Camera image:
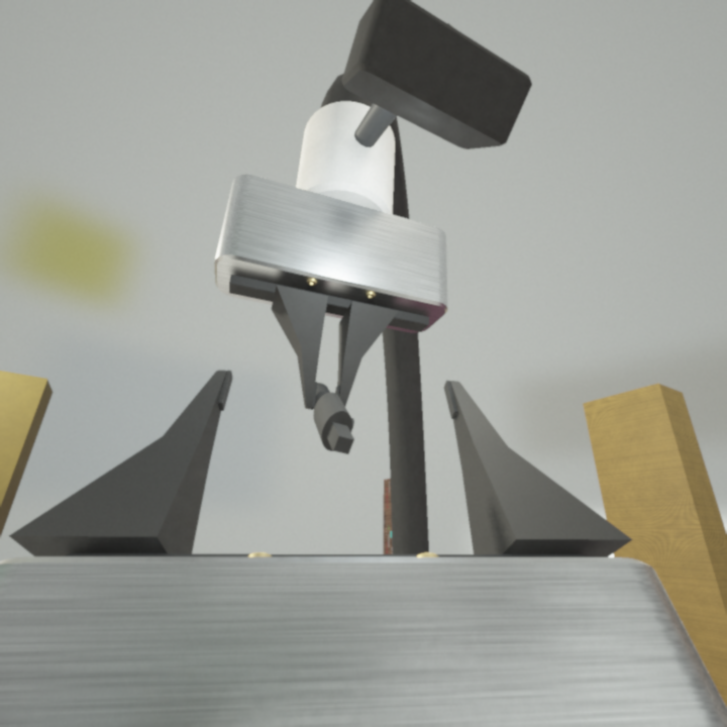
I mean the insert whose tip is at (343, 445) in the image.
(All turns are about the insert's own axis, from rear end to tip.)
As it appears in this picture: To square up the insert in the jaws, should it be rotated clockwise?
no
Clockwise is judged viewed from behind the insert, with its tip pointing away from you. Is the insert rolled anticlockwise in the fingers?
yes
